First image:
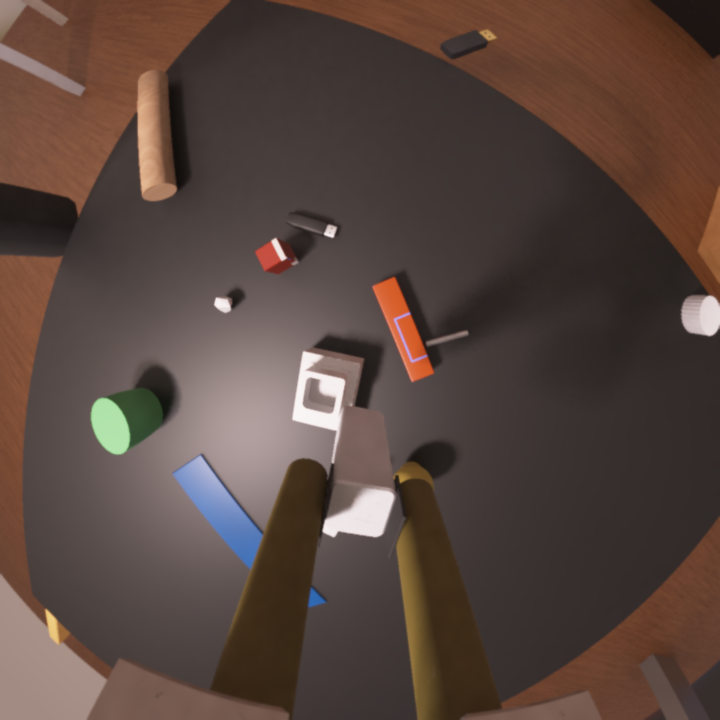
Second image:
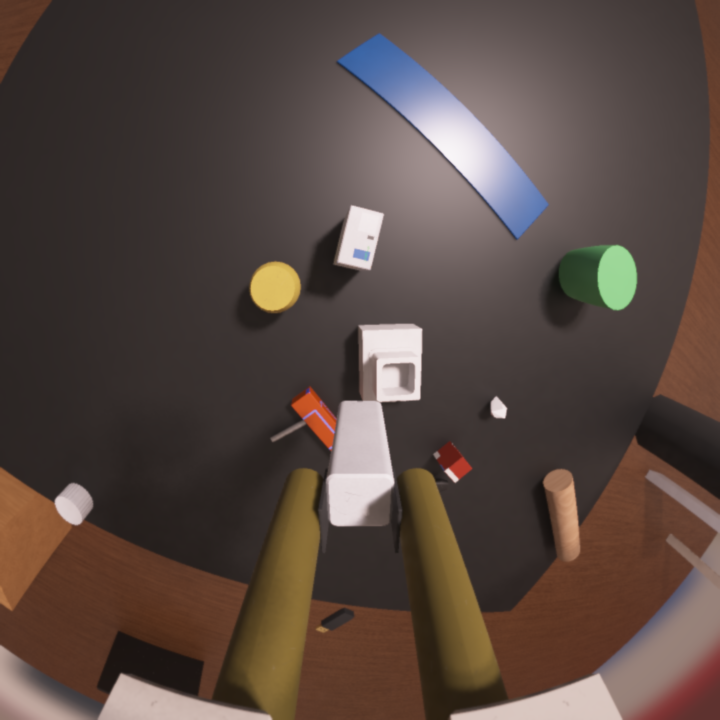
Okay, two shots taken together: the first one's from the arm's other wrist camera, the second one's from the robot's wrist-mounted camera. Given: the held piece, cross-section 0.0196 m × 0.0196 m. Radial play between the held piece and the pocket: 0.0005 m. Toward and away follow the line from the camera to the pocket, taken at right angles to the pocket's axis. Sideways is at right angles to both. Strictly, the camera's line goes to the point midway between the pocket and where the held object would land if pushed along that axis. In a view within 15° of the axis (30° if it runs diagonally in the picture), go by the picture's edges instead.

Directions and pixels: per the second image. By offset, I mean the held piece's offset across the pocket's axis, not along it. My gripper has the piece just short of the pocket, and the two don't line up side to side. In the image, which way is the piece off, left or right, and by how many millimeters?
Left, 28.0 mm
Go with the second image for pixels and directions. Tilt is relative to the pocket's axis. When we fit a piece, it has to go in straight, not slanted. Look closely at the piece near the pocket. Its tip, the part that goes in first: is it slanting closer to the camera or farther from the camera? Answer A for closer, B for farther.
B
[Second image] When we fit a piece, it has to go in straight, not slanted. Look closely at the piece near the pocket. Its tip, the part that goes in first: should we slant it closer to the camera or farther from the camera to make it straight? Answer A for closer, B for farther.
A
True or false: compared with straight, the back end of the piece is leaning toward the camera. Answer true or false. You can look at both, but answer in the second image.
true
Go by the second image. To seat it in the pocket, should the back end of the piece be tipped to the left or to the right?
right
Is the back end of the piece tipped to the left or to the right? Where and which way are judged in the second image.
left
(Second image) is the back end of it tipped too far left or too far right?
left
